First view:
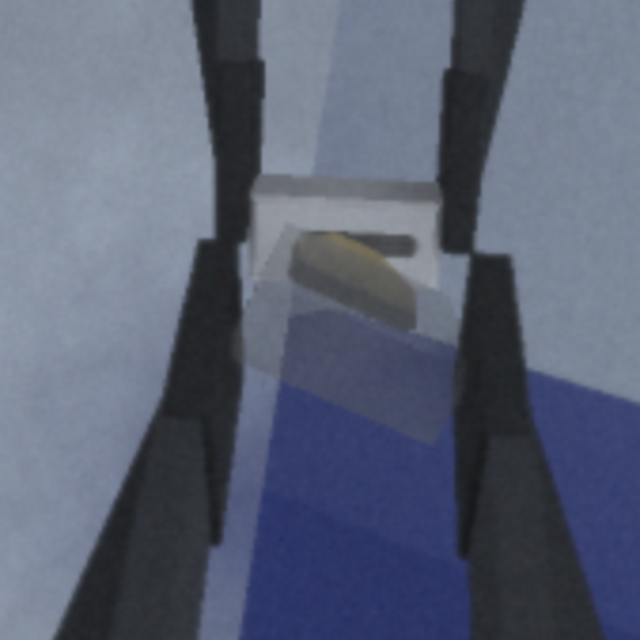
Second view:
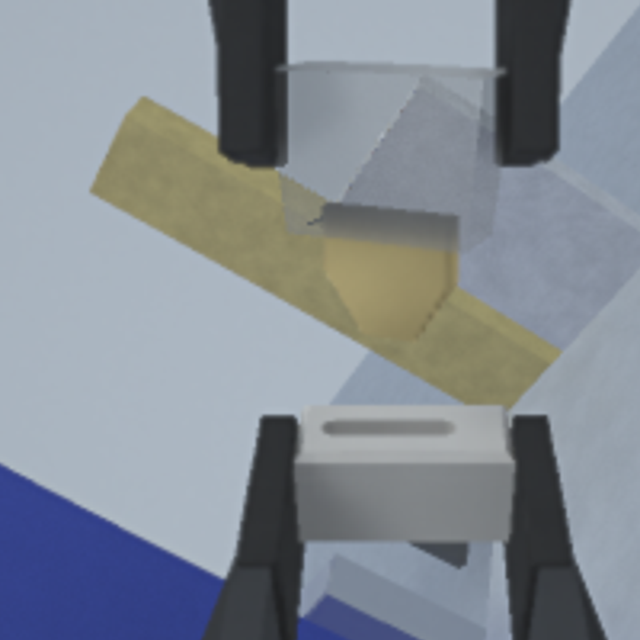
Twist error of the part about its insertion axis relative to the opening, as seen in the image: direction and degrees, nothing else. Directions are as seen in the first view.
clockwise 24°
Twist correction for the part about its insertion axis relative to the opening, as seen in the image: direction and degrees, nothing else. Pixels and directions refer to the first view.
counterclockwise 24°
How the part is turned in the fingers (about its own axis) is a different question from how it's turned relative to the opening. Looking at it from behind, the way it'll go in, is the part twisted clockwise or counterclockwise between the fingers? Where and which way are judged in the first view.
clockwise
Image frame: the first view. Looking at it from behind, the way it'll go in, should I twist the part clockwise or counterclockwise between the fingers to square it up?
counterclockwise
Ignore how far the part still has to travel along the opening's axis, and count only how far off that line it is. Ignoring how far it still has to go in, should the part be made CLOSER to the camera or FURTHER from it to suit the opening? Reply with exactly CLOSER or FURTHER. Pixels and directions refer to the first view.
FURTHER
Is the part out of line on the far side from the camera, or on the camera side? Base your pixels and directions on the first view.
On the camera side, 5.2 mm.
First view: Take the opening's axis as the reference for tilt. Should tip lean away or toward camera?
away
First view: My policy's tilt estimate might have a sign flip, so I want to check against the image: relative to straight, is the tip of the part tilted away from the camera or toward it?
The tip is tilted toward the camera.
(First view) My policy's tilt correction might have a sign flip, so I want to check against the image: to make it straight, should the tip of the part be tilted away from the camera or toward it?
The tip should be tilted away from the camera.
